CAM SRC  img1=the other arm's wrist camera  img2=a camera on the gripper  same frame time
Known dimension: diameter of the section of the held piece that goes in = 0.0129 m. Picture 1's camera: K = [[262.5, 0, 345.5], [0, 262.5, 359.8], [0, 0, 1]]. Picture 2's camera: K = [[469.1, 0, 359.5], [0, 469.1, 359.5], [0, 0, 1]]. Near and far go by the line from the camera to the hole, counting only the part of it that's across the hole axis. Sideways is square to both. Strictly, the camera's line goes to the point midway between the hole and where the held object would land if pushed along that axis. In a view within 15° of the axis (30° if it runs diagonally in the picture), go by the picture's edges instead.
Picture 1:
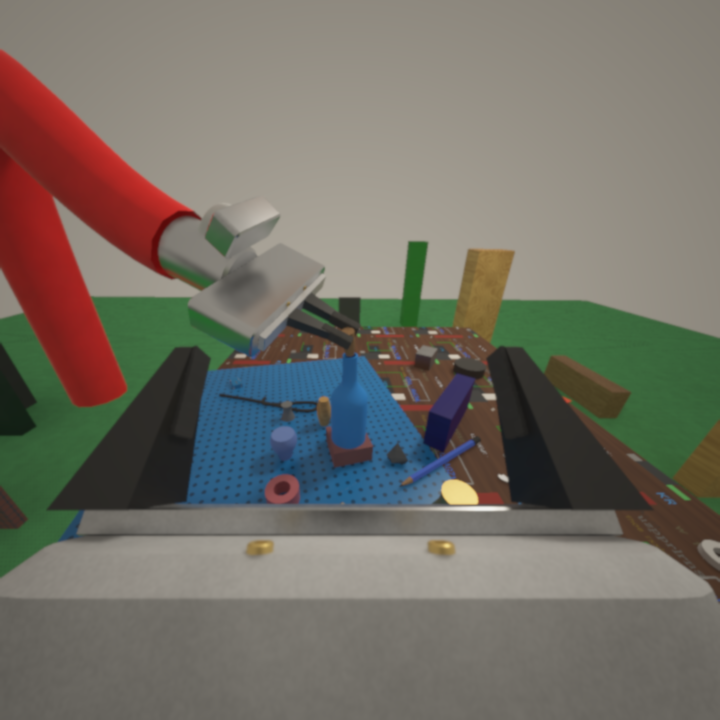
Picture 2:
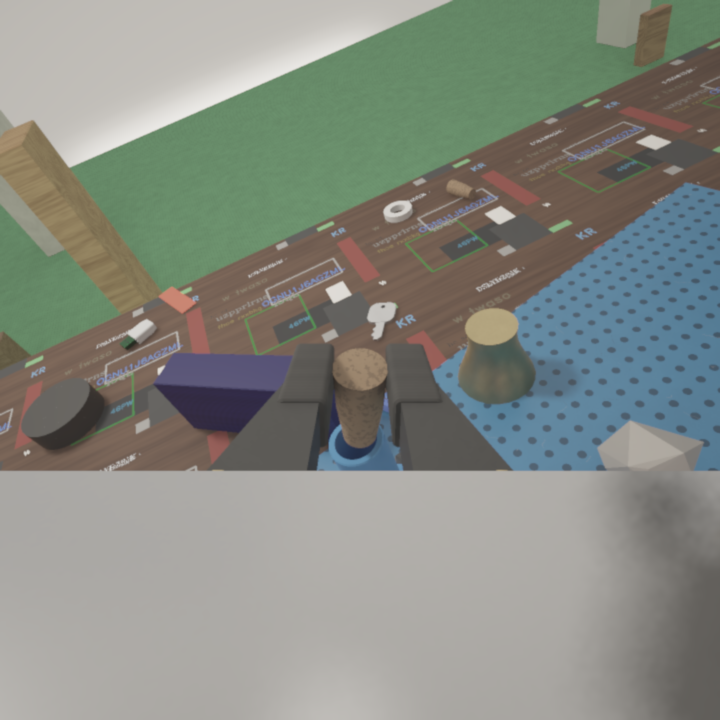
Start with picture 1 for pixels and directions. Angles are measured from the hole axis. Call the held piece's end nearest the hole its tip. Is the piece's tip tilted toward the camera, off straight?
No.
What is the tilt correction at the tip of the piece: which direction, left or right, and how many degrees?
Left, 6°
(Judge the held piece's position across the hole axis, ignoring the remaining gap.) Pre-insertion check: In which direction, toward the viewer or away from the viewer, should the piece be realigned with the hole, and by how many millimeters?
Away from the viewer, 2 mm
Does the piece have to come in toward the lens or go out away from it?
out
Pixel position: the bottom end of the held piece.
[350, 353]
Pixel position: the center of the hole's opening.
[350, 355]
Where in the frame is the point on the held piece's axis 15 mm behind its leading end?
[348, 342]
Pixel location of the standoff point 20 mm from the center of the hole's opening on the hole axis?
[350, 337]
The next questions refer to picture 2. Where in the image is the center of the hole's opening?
[355, 440]
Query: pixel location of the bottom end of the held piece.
[359, 433]
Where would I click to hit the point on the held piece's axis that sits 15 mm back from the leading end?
[359, 402]
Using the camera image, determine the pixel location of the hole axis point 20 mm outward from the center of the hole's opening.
[335, 400]
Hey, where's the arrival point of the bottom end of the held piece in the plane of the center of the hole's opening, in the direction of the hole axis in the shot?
[362, 437]
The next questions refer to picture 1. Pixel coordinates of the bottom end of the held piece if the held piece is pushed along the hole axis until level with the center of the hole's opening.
[349, 355]
